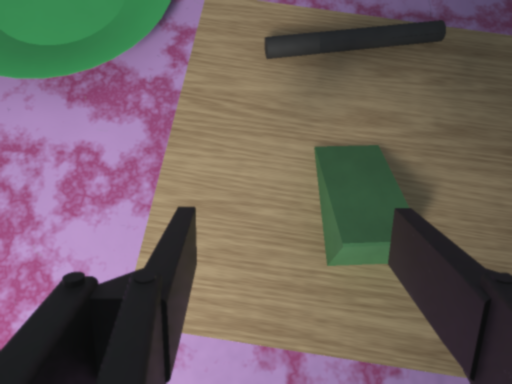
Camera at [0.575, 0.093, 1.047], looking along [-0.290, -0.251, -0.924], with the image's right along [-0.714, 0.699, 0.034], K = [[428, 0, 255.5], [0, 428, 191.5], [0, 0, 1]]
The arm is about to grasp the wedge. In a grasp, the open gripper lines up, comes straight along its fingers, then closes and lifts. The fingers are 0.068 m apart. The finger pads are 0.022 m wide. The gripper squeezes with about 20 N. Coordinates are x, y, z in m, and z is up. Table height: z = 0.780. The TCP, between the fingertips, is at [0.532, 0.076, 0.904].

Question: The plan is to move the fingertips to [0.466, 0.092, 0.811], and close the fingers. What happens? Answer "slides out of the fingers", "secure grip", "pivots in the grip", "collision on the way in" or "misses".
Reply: secure grip

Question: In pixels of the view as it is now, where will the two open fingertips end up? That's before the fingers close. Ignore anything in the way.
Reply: [315, 225] and [430, 226]

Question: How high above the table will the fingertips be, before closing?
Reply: 0.031 m

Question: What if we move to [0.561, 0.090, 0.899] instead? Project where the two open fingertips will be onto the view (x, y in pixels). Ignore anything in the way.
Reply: [161, 328] and [366, 327]

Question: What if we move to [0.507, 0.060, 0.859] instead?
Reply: [223, 202] and [367, 203]
